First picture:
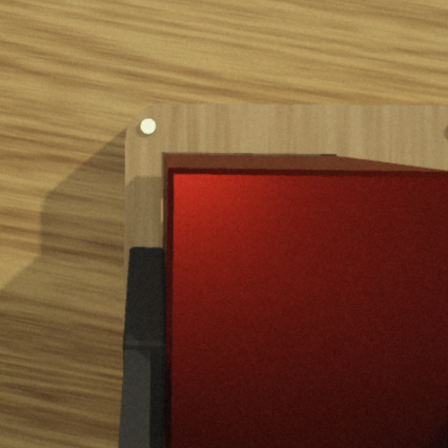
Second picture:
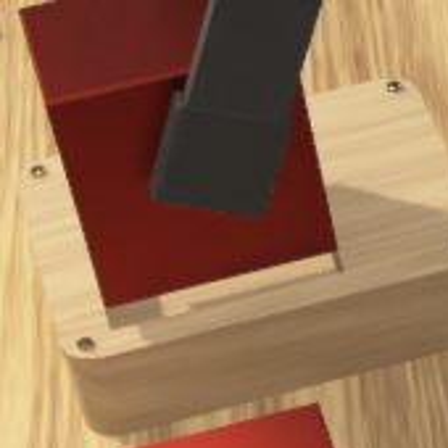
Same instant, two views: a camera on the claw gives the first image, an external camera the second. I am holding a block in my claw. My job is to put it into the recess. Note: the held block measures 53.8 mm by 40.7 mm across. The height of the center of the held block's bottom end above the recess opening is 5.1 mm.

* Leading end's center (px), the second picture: (206,232)
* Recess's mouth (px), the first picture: (246,266)

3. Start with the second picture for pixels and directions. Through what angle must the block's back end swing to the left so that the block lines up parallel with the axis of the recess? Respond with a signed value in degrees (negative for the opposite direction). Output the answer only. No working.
0.0
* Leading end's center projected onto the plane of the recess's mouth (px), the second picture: (211,250)
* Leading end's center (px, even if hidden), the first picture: (250,271)
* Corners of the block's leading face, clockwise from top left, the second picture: (82,213), (298,161), (334,251), (109,308)
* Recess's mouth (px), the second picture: (211,250)
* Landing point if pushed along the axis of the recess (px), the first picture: (247,266)
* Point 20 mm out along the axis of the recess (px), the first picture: (260,287)
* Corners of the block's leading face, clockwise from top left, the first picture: (167,157), (337,159), (333,385), (164,379)
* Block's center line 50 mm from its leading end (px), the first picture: (299,343)
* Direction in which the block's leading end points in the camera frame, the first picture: [0.07, -0.02, 1.00]
